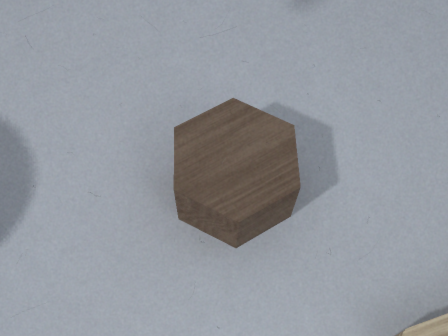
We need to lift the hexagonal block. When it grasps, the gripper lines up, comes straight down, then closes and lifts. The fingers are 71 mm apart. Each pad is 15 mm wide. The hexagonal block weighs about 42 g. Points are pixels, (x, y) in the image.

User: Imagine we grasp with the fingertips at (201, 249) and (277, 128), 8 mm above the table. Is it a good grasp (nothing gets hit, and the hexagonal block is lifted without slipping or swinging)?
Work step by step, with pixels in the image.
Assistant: Way in: clear.
The fingers overlap it by 22 mm from their tips.
Width at the pads: 51 mm
Once gripped, the pads press on it head-on.
Weight: about 42 g
Center of mass: (234, 173), 4 mm horizontally from the middle of where it's gripped
The pads can hold that.
Answer: Yes.
